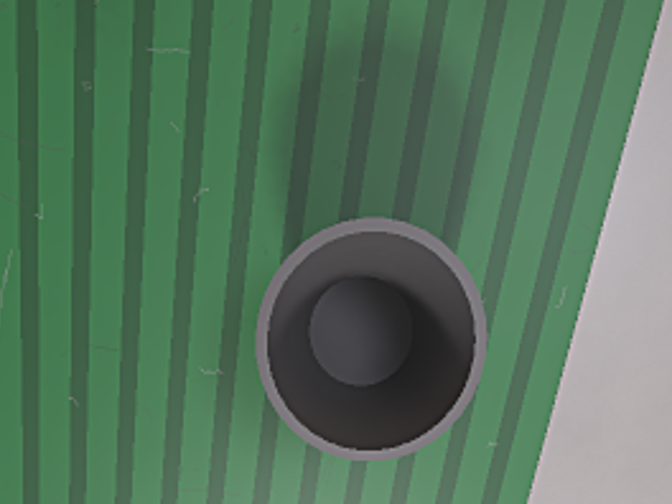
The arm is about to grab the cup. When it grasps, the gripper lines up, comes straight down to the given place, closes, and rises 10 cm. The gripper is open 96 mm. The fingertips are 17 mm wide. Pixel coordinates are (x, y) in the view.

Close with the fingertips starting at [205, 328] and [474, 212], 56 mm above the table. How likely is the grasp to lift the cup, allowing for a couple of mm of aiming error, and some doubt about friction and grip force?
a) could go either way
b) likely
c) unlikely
a
